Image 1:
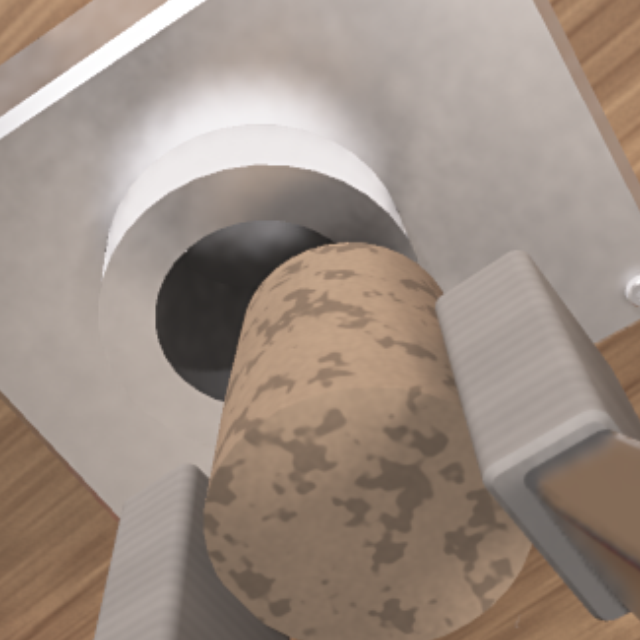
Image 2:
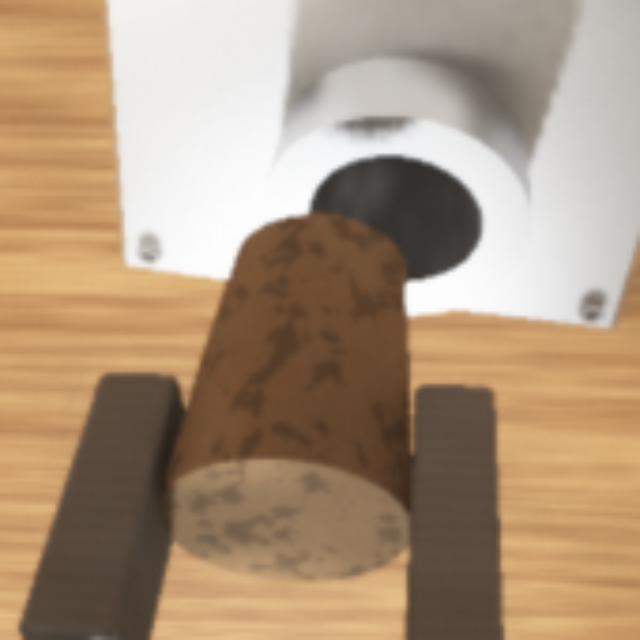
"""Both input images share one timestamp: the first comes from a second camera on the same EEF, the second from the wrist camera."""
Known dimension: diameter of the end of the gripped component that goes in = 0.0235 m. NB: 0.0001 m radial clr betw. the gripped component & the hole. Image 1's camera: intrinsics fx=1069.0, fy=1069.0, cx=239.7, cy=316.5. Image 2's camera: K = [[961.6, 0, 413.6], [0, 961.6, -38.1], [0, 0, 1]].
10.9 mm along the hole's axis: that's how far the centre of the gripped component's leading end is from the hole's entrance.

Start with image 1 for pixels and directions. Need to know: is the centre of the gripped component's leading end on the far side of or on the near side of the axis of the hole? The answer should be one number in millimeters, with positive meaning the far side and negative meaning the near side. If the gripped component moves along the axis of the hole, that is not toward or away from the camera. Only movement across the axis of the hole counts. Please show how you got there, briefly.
Image 1: leading end at (347, 340), hole at (262, 318)
Image 2: leading end at (320, 270), hole at (395, 221)
Let g be the gap along the axis, d the offset away from image 1's camera, and s the offset to the right in image 1
s ≈ 8.3 mm
In image 1 it looks 3.2 mm out along the axis: 0.5 g + 0.87 d - 0.06 s = 3.2
In image 2 it looks 6.8 mm out along the axis: 0.72 g - 0.64 d - 0.27 s = 6.8
Solving: g = 10.8 mm, d = -2.0 mm
Answer: -2.0
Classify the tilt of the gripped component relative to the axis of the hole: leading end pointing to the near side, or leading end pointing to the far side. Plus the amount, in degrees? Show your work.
Leading end at (347, 340)
20 mm back along its center line: (359, 454)
If it were straight, that would be at (378, 461)
The difference has a component of 10.2 px to the near side
At about 9.49 px/mm, that's 10.2 / 9.49 = 1.1 mm
Its rear end leans asin(1.1 / 20) = 3° that way, so its leading end points to the far side
Answer: far side, 3°
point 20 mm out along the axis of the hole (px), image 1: (275, 423)
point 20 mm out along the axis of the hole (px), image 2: (379, 349)
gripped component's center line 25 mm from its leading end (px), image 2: (292, 475)
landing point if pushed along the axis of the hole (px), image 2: (333, 206)
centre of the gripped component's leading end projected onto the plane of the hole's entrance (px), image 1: (334, 289)
